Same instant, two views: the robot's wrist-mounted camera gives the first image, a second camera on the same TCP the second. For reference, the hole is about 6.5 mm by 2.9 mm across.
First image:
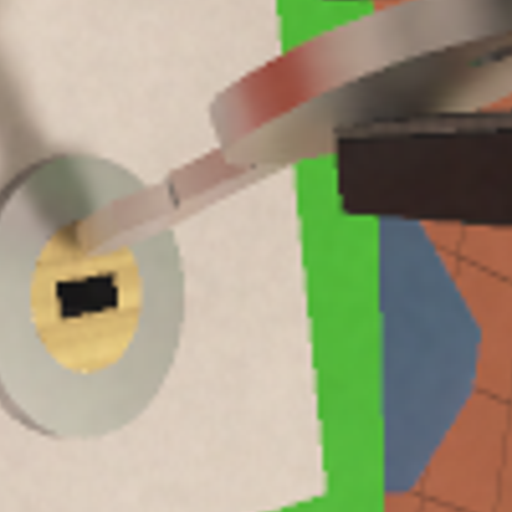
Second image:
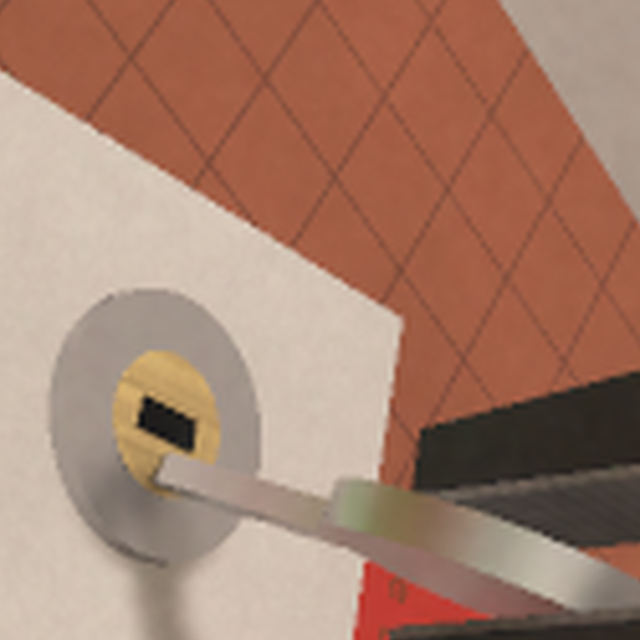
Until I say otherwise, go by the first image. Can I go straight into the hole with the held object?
No. Swing the held object's back end 17° toward the bottom of the picture and 6° further from the camera, pivoting on its tip. Move the held object 4.2 mm toward the bottom of the picture. Then push it straight in.
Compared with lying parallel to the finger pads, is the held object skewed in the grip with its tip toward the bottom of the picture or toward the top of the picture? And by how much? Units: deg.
down, 18°
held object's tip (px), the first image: (87, 242)
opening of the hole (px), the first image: (87, 295)
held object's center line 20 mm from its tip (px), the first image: (248, 157)
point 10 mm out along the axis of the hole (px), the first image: (178, 296)
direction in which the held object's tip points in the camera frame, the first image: [-0.59, 0.39, 0.71]
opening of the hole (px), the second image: (167, 424)
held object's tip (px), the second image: (162, 471)
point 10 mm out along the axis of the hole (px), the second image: (256, 408)
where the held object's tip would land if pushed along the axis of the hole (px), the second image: (158, 472)
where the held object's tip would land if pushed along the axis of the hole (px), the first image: (82, 242)
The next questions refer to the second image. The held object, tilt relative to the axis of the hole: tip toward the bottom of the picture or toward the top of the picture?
up
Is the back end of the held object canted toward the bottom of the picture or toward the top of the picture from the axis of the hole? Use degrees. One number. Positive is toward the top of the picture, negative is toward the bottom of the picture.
-17
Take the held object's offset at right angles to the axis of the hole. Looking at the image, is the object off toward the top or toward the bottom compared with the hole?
It's off toward the bottom of the image.
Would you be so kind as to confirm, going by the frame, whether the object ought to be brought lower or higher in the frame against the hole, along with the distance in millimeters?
Higher, 3.7 mm
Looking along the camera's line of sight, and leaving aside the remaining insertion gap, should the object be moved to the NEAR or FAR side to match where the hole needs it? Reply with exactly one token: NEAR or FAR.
FAR
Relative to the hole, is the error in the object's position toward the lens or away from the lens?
Toward the lens
